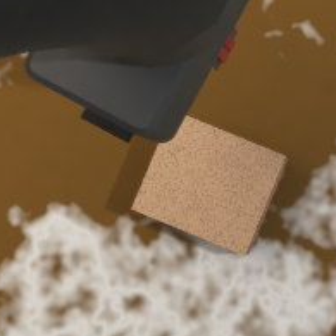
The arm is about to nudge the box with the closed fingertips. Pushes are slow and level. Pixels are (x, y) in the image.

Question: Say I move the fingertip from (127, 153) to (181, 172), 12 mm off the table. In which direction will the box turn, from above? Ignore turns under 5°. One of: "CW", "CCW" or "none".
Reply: none
